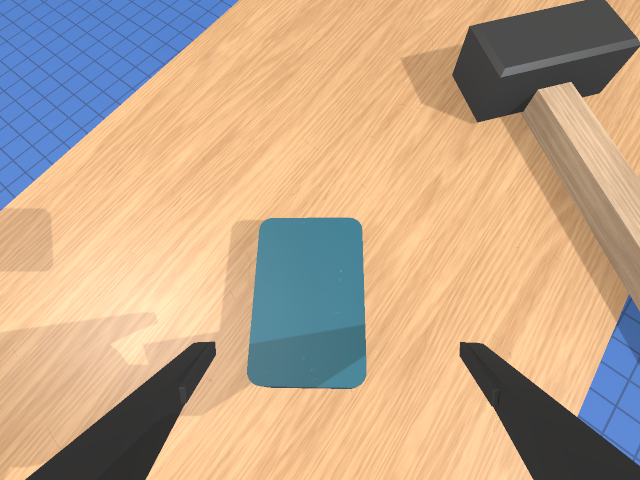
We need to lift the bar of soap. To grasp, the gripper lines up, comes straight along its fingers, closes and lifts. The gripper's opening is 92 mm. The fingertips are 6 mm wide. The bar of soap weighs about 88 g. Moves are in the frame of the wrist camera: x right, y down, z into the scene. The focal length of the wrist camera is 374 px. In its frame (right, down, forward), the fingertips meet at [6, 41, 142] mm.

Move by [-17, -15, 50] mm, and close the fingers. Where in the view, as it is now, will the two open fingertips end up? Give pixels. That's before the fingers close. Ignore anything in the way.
[210, 291] and [389, 290]

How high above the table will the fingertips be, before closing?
16 mm

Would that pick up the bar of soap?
Yes

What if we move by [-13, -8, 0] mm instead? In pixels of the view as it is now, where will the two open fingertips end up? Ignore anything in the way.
[181, 326] and [423, 326]

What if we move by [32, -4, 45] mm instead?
[305, 314] and [491, 314]

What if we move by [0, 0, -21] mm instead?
[198, 365] and [483, 367]

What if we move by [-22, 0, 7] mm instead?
[166, 342] and [397, 343]

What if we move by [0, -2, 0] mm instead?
[216, 343] and [459, 344]

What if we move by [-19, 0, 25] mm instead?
[188, 331] and [393, 331]

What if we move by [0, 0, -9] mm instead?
[209, 354] and [468, 355]
